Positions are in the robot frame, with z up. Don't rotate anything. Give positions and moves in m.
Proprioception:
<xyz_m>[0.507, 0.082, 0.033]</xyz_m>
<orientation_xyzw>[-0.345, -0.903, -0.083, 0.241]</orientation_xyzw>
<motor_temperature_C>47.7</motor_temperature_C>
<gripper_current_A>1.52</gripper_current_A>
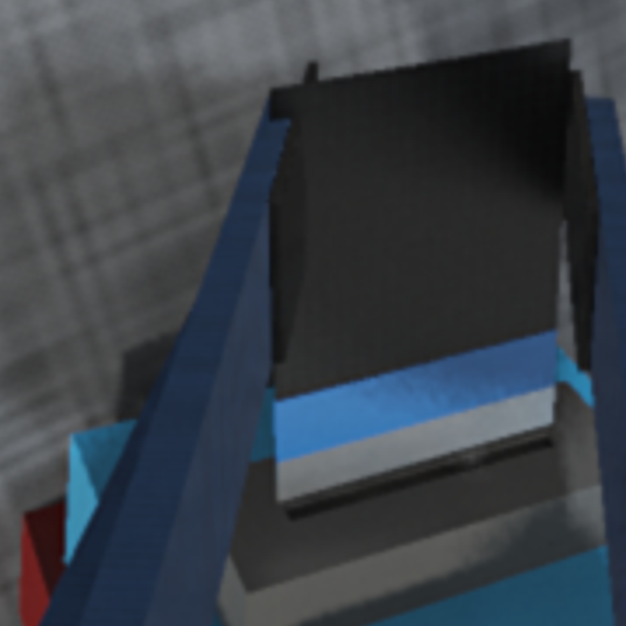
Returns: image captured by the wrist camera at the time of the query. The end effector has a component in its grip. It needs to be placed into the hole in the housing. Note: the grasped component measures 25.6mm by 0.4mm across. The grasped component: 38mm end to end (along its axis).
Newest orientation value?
[-0.345, -0.903, -0.083, 0.241]
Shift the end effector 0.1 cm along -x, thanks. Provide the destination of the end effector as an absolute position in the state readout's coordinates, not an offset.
[0.506, 0.082, 0.033]
